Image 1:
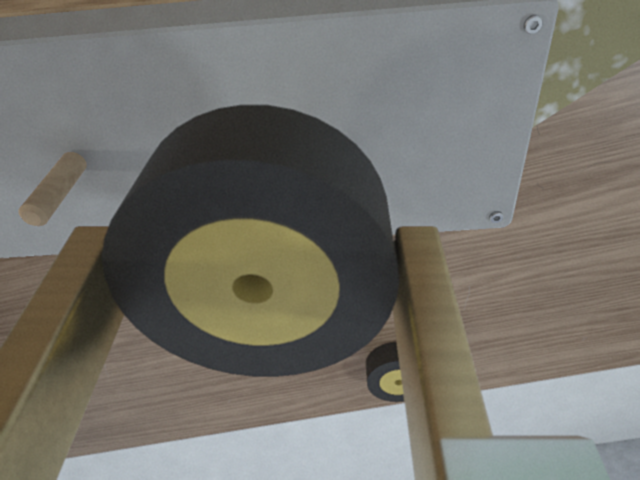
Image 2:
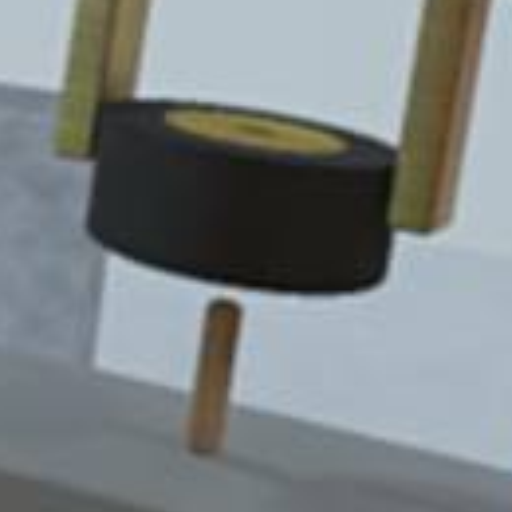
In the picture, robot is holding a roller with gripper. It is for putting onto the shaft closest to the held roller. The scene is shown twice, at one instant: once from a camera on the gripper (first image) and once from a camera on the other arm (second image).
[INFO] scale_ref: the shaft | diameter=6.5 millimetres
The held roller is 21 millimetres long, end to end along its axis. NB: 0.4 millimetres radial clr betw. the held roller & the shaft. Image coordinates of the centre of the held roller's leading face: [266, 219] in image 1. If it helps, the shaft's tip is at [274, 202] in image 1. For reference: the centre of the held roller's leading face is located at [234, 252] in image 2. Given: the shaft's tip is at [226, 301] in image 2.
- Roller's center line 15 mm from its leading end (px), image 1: [257, 267]
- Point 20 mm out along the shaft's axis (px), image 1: [265, 263]
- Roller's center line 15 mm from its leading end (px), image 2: [249, 165]
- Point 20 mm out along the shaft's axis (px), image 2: [245, 185]
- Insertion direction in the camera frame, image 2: [-0.16, 0.99, 0.07]
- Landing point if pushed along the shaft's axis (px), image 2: [226, 304]
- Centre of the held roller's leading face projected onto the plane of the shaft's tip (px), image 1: [270, 195]

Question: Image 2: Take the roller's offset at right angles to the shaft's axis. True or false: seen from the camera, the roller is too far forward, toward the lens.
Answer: True

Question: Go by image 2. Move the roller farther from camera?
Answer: Yes

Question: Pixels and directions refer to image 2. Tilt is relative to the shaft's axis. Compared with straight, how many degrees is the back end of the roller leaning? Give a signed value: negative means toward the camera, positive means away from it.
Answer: -2°

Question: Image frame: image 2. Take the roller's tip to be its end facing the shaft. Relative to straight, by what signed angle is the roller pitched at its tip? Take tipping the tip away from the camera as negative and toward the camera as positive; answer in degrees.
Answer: -2°

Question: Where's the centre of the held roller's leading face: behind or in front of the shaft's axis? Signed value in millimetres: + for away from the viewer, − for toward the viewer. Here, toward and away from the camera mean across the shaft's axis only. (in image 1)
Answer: -2.0

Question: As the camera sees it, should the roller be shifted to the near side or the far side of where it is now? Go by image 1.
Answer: the far side
